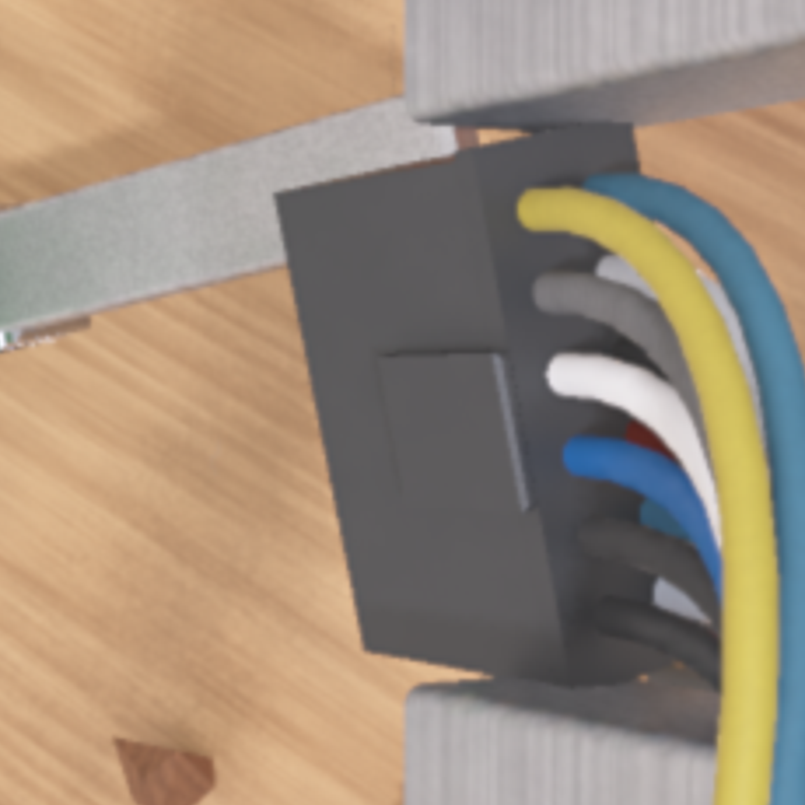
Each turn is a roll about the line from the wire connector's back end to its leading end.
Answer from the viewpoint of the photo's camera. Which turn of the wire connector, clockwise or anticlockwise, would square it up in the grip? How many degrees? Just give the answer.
Clockwise, 13°
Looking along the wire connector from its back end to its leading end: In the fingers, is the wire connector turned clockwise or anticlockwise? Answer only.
Anticlockwise
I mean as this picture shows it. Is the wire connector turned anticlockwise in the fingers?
Yes
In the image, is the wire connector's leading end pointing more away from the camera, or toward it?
Away
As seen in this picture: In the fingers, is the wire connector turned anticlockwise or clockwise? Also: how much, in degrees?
Anticlockwise, 13°
